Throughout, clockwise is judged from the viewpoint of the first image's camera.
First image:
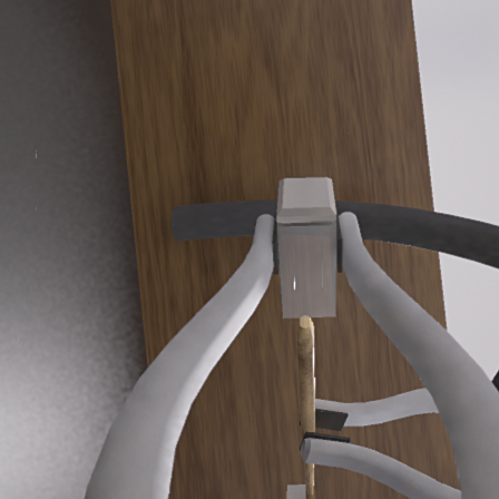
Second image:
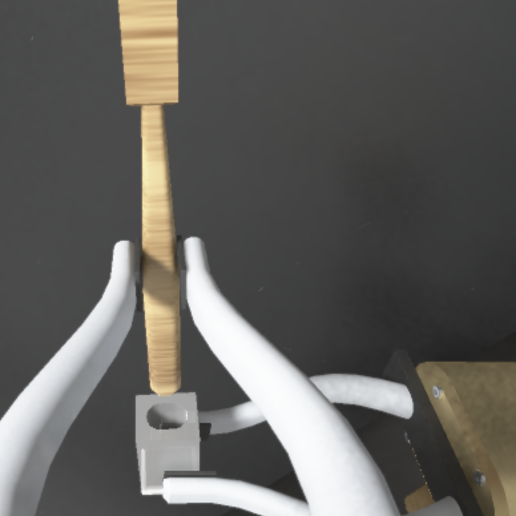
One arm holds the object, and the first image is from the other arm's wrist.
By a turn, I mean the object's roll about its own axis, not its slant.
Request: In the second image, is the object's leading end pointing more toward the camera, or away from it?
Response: Away
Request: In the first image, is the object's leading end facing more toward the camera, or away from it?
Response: Toward
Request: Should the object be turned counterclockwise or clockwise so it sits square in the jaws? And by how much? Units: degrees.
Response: 0°
